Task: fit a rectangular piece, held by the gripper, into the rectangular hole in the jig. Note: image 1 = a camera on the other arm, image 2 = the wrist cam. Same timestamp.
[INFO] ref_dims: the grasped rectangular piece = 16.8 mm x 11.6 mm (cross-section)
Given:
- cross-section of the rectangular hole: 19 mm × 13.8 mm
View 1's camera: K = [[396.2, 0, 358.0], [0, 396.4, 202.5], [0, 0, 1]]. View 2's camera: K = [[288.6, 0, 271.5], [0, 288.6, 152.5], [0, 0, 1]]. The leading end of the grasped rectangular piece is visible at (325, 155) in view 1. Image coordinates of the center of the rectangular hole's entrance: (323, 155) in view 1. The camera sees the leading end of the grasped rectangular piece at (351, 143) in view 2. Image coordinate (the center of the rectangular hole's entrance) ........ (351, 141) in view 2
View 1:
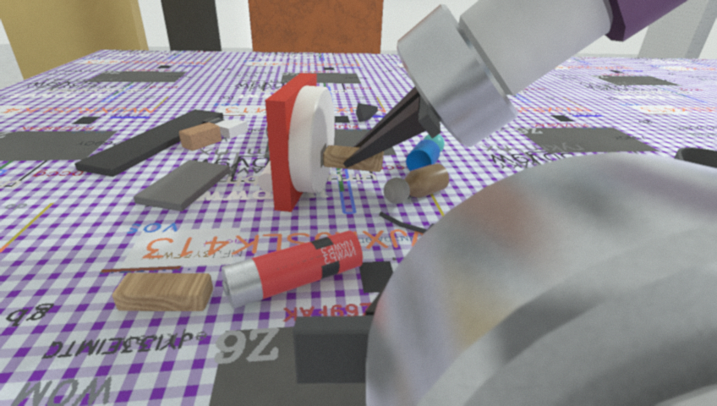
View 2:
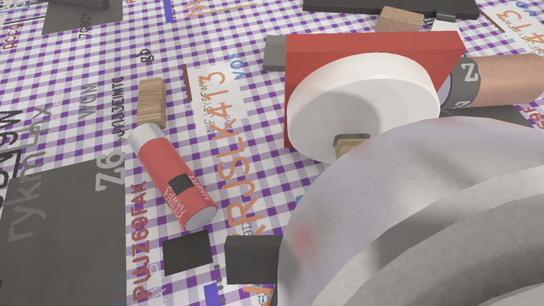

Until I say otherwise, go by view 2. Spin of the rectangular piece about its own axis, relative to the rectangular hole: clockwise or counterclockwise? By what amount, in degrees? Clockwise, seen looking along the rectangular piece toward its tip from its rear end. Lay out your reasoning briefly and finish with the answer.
Across its tip, its midline runs from (337, 143) to (364, 143)
Matched to the rectangular hole, that would run from (337, 143) to (364, 143)
So it's rolled about 0°
Final answer: 0 degrees

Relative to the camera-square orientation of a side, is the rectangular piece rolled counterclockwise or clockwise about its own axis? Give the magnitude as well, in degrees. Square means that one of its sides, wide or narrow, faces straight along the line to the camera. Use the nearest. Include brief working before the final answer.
Across its tip, its midline runs from (337, 143) to (364, 143)
Square to the camera, that would run from (337, 145) to (365, 140)
So it's rolled about 17° clockwise
Final answer: clockwise, 17 degrees

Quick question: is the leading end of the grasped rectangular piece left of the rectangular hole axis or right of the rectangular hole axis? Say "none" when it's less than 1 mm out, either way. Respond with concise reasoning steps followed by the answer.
Tip at (351, 143), rectangular hole at (351, 141)
Gap along the axis ≈ 1.5 mm
Pushed straight in, it lands at (351, 141)
Its miss has a component of 0.0 px left
Scale that way ≈ 1.91 px/mm
Offset = 0.0 / 1.91 = 0.0 mm
Final answer: none

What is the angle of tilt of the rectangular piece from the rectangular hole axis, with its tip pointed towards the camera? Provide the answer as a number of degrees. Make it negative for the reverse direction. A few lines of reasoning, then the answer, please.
If it were straight, the rectangular piece would be seen about 58° from end-on
It's seen about 58° from end-on
Its rear end leans 58 - 58 = 0°
Final answer: 0
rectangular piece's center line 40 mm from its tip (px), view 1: (380, 160)
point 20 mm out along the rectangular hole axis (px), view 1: (350, 158)
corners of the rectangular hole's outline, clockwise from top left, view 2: (335, 134), (372, 133), (365, 147), (331, 148)
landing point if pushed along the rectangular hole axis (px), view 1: (323, 155)
